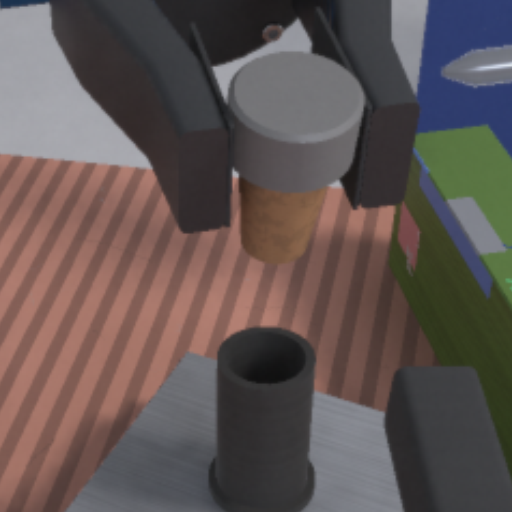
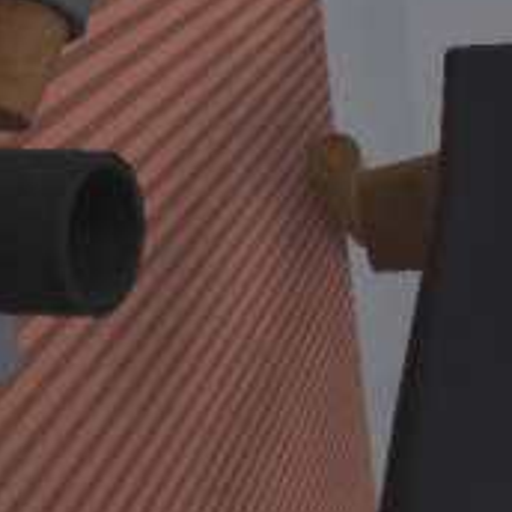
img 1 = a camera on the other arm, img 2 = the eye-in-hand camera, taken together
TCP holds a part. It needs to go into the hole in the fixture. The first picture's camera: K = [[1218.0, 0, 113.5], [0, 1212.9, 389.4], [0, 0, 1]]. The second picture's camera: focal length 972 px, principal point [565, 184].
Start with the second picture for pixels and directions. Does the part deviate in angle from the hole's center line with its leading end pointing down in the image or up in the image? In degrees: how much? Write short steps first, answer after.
Leading end at [367, 222]
10 mm back along its center line: [443, 210]
If it were straight, that would be at [442, 224]
The difference has a component of 13.9 px up in the image
At about 7.56 px/mm, that's 13.9 / 7.56 = 1.8 mm
Its back end leans asin(1.8 / 10) = 10° that way, so its leading end points down in the image
=> Down, 10 degrees

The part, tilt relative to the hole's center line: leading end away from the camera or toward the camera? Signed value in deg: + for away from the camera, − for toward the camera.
-6

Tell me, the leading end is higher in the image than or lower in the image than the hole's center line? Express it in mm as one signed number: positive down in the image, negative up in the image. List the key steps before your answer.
Leading end at [367, 222], hole at [105, 233]
Gap along the axis ≈ 34.4 mm
Pushed straight in, it lands at [113, 215]
Its miss has a component of 18.4 px up in the image
Scale that way ≈ 7.55 px/mm
Offset = 18.4 / 7.55 = 2.4 mm
=> -2.4

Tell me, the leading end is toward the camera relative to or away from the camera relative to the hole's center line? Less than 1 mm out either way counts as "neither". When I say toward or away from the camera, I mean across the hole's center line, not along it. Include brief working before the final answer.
The second picture: leading end at [367, 222], hole at [105, 233]
The first picture: leading end at [274, 239], hole at [266, 357]
Let g be the gap along the axis, d the offset away from the second picture's camera, and s the offset downward in the second picture
s ≈ -2.4 mm
In the second picture it looks 31.3 mm out along the axis: 0.88 g + 0.47 d = 31.3
In the first picture it looks 24.0 mm out along the axis: 0.76 g - 0.51 d + 0.41 s = 24.0
Solving: g = 34.4 mm, d = 2.2 mm
=> Away
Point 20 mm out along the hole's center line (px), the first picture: [268, 286]
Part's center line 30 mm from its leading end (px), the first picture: [291, 126]
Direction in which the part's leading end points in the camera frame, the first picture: [0.00, 0.58, 0.81]
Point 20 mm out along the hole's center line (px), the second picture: [254, 237]
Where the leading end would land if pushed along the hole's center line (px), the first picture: [269, 366]
